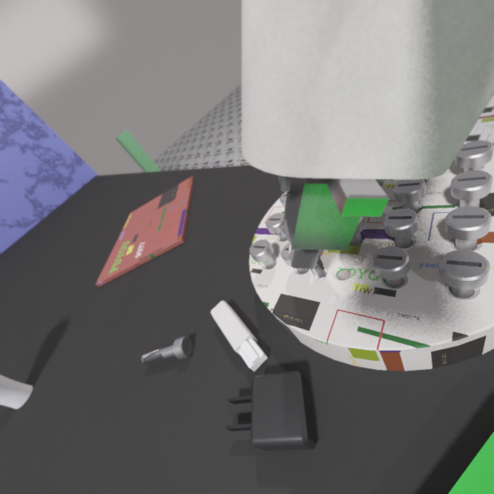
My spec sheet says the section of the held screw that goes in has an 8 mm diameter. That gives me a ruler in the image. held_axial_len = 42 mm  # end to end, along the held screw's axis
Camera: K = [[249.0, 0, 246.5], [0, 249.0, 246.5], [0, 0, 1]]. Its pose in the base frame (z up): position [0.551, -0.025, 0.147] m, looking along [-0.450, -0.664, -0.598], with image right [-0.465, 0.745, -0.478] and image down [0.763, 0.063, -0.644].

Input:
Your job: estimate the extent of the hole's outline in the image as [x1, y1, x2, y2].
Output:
[335, 266, 350, 278]

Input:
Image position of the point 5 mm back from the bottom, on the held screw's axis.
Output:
x=317, y=269

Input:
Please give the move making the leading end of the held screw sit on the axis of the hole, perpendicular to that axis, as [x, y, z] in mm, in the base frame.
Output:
[-4.1, 11.8, 0.0]

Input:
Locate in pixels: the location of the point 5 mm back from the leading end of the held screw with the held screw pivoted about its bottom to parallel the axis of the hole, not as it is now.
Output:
x=317, y=269

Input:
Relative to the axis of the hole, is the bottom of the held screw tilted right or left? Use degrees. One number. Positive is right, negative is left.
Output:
-1

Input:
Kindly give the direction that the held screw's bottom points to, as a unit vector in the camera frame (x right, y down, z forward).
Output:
[0.46, 0.66, 0.60]

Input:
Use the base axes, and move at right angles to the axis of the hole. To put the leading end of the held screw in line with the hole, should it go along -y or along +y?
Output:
+y

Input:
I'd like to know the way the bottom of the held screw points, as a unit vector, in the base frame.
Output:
[0.02, -0.02, -1.00]

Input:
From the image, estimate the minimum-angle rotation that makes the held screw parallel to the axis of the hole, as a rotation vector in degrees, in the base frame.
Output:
[1, 1, 0]

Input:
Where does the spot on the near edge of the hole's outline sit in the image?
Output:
x=345, y=277

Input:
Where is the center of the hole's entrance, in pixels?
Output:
x=342, y=272

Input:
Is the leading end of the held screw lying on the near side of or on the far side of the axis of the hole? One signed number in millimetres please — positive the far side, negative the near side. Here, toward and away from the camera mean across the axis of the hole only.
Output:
4.0

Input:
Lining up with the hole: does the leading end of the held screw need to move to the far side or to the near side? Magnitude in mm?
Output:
near side, 4.0 mm

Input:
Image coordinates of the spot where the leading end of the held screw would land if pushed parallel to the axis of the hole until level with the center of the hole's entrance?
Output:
x=320, y=275

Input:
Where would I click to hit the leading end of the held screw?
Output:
x=320, y=274

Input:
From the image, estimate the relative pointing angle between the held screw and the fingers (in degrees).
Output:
28 deg

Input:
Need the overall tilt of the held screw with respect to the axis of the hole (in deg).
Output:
1 deg
